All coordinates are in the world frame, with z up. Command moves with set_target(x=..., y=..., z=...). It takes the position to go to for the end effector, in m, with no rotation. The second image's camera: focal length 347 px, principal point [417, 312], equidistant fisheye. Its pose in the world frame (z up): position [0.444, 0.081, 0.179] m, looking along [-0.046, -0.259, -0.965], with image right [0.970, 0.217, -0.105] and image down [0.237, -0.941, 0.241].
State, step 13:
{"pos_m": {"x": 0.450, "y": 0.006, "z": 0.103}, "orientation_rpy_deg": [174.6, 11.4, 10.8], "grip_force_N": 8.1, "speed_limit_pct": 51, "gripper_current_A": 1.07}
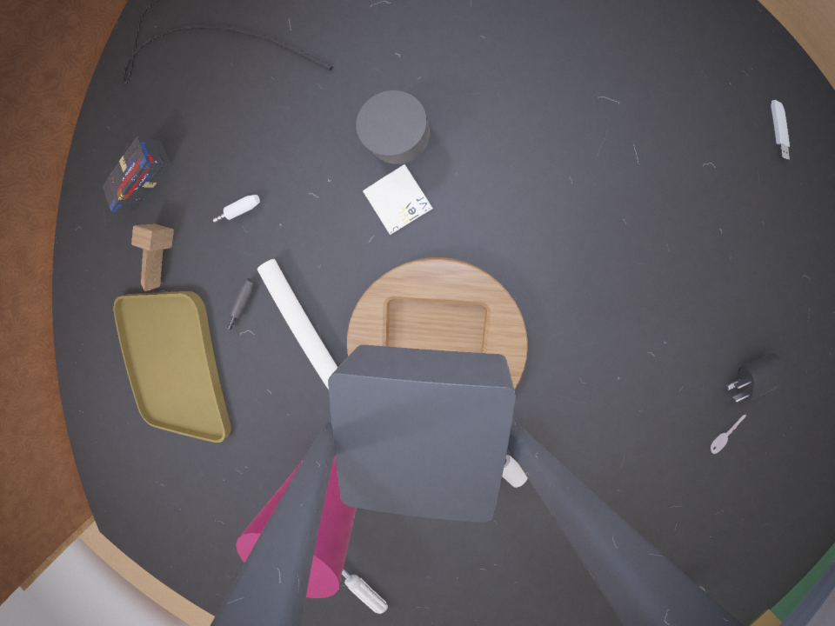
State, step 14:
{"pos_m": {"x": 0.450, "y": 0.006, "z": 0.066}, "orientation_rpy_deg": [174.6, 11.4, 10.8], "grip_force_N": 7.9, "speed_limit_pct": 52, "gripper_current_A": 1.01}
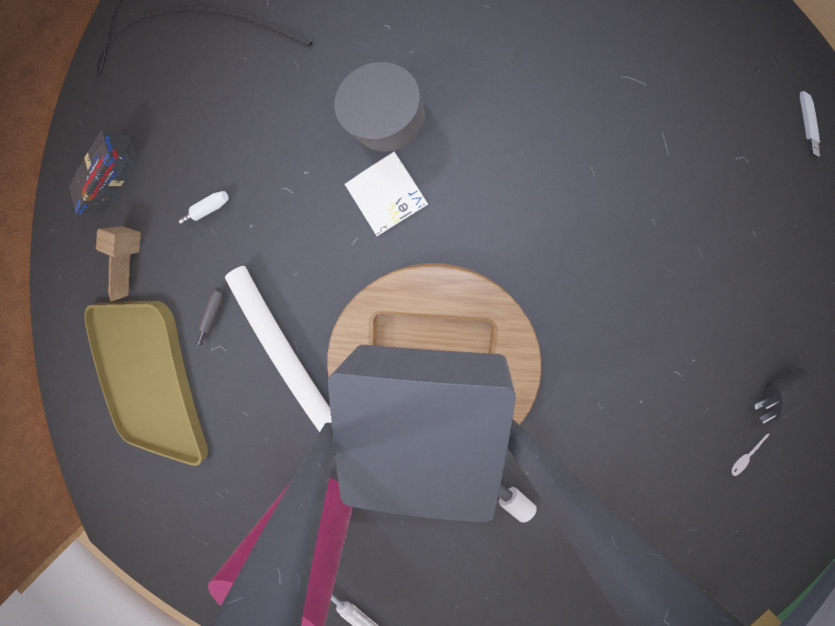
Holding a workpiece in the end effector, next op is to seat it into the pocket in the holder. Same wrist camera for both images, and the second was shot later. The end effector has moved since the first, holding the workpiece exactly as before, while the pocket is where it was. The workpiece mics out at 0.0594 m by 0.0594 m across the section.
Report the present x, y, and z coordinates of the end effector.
{"x": 0.450, "y": 0.006, "z": 0.066}
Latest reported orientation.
[174.6, 11.4, 10.8]
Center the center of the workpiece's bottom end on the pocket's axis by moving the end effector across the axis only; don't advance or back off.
set_target(x=0.448, y=0.005, z=0.066)
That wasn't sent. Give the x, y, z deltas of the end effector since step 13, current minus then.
{"x": 0.000, "y": 0.000, "z": -0.037}
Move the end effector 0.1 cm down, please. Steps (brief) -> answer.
Now at {"x": 0.450, "y": 0.006, "z": 0.066}
Move by {"x": 0.000, "y": 0.000, "z": -0.001}
x: 0.450 + 0.000 = 0.450
y: 0.006 + 0.000 = 0.006
z: 0.066 - 0.001 = 0.065
Final answer: set_target(x=0.450, y=0.006, z=0.065)
